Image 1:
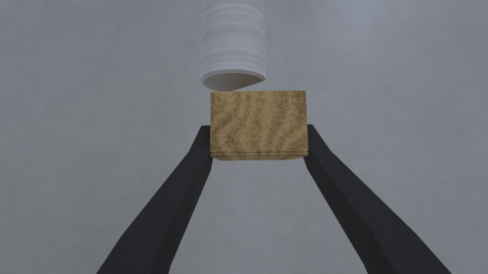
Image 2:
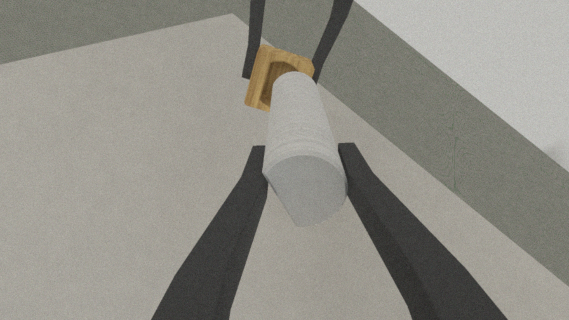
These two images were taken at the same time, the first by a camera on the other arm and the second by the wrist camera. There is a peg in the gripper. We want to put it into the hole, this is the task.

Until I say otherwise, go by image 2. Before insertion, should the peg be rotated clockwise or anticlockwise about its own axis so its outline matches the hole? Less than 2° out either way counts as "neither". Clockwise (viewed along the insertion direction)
Clockwise
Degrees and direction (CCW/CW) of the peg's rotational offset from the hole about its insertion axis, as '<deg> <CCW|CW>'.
45 CCW
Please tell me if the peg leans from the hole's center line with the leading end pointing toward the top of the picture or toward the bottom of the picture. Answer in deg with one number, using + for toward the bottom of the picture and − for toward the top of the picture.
-1
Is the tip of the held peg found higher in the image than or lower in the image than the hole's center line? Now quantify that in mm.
Lower, 4 mm
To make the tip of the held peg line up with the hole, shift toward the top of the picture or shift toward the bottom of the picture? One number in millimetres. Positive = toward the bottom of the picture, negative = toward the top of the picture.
-4
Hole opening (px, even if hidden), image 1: (256, 102)
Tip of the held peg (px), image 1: (233, 83)
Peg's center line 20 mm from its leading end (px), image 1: (233, 47)
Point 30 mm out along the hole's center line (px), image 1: (255, 47)
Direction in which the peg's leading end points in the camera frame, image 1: [0.01, 0.99, -0.16]
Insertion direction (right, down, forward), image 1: [0.01, 0.99, -0.14]
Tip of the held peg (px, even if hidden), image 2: (294, 94)
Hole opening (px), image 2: (278, 86)
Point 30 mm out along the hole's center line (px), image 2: (278, 98)
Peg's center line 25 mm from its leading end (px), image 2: (295, 106)
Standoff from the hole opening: 10 mm
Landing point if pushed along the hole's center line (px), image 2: (293, 90)
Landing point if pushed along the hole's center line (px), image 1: (233, 103)
